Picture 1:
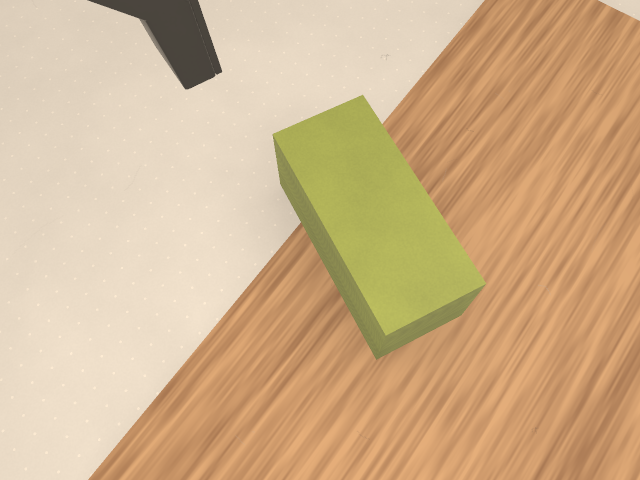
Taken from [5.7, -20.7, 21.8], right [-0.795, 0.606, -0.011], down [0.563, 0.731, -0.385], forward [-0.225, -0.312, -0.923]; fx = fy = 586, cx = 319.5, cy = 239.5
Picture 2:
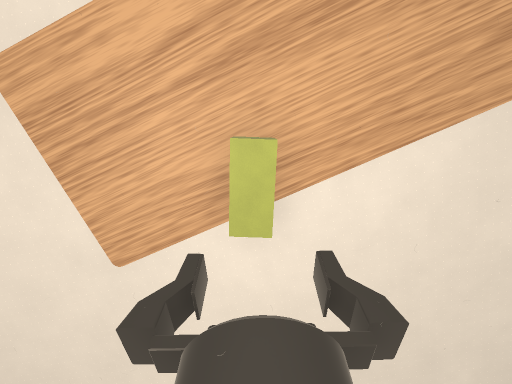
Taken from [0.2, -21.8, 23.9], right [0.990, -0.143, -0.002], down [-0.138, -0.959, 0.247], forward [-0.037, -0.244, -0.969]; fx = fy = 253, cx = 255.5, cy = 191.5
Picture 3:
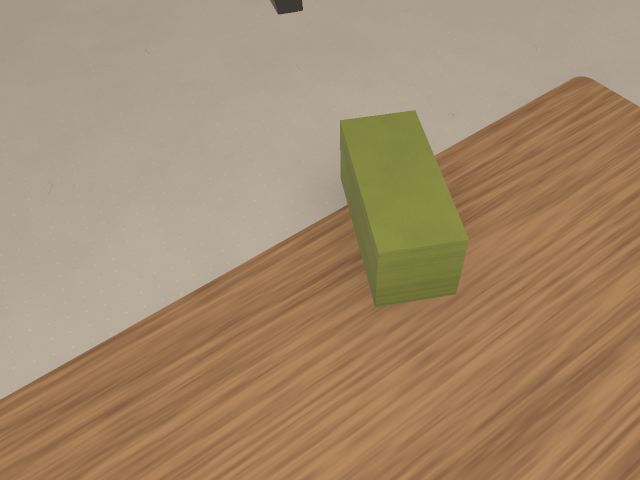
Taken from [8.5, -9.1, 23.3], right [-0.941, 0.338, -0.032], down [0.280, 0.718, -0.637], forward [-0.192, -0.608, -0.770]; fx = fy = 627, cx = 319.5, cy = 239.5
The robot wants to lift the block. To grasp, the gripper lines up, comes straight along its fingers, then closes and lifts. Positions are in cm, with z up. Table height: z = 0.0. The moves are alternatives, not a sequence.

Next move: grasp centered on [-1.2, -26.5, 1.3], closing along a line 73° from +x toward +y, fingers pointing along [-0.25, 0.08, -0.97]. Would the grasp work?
No

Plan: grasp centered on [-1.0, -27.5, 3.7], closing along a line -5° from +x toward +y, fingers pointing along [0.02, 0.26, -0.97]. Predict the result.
It's held firmly, and lifts cleanly.

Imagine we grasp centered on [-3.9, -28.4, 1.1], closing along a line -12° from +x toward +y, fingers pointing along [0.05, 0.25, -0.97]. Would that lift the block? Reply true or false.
false

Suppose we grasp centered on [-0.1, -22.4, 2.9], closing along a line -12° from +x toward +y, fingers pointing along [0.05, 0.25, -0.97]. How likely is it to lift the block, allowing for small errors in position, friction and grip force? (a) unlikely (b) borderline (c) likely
c

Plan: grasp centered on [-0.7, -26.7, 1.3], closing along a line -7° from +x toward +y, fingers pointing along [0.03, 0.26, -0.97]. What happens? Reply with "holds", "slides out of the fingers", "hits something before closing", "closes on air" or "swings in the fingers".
holds

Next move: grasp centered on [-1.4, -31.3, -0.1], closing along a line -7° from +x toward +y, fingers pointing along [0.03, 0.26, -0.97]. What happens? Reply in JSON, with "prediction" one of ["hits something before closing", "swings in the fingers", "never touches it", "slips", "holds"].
{"prediction": "hits something before closing"}
